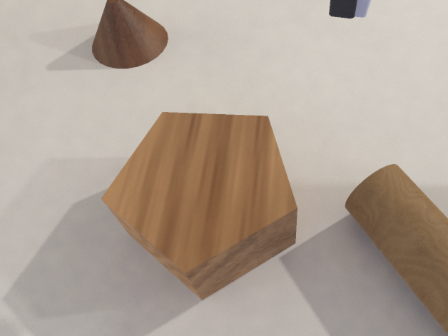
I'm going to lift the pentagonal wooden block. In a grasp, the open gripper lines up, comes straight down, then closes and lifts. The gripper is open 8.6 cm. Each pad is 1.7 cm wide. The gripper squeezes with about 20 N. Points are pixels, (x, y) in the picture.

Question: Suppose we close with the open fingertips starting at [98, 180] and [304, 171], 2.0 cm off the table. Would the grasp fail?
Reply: No.
